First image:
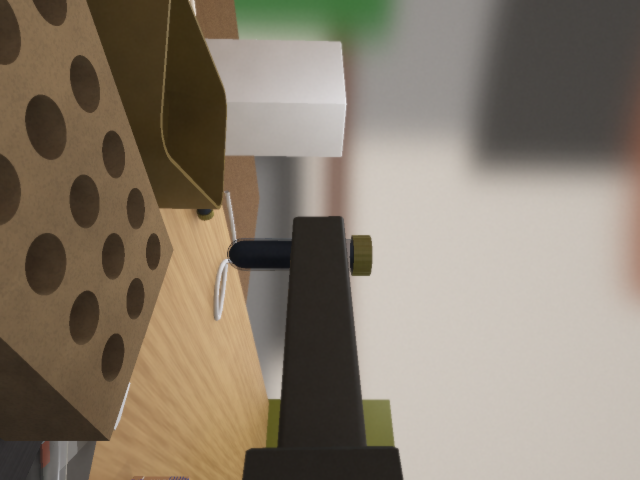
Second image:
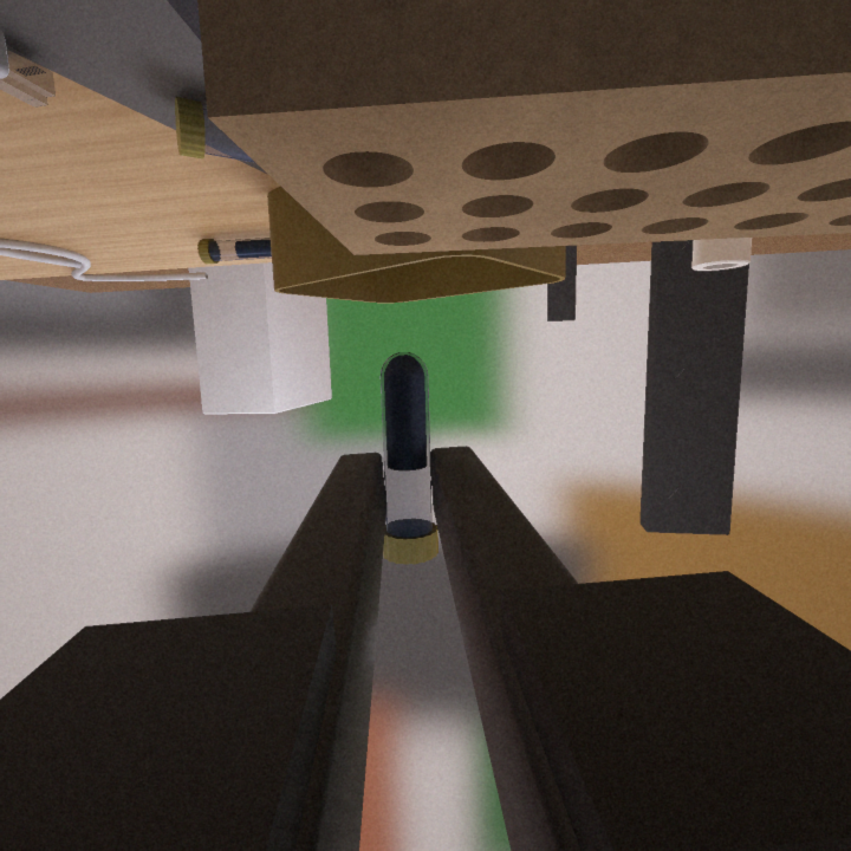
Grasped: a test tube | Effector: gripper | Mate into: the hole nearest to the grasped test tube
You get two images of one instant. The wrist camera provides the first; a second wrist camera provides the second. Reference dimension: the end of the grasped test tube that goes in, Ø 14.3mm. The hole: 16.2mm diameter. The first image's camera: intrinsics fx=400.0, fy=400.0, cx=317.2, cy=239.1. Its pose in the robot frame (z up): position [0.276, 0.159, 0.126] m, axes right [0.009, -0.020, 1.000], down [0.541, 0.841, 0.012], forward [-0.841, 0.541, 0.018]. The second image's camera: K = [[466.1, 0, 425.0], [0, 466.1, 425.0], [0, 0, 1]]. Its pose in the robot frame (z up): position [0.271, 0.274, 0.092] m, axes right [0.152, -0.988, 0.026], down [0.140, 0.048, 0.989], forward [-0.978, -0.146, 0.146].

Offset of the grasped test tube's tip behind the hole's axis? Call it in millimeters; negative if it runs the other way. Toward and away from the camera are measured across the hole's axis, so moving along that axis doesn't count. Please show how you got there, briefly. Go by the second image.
The second image: leading end at (403, 352), hole at (402, 239)
The first image: leading end at (227, 254), hole at (153, 251)
Let g be the gap along the axis, d the offset away from the second image's camera, and s the offset to the right in the second image
s ≈ -0.9 mm
In the second image it looks 30.9 mm out along the axis: 0.97 g + 0.23 d = 30.9
In the first image it looks 0.7 mm across the axis (down is positive): -0.66 d - 0.75 s = 0.7
Solving: g = 31.9 mm, d = 0.0 mm
Answer: 0.0
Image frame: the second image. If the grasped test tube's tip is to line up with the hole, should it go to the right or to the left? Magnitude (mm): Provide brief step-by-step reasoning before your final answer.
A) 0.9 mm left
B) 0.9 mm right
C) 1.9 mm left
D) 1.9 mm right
Leading end at (403, 352), hole at (402, 239)
Gap along the axis ≈ 31.8 mm
Pushed straight in, it lands at (399, 239)
Its miss has a component of 3.1 px to the left
Scale that way ≈ 3.51 px/mm
Offset = 3.1 / 3.51 = 0.9 mm
Answer: B
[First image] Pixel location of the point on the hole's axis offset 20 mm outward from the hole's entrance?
(199, 252)
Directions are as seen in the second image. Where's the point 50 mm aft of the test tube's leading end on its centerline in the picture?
(409, 515)
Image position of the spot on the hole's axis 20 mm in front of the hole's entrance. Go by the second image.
(405, 310)
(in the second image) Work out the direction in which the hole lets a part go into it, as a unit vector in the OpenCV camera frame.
[-0.03, -0.99, -0.15]
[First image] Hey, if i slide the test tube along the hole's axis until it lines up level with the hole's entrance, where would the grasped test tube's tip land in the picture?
(154, 253)
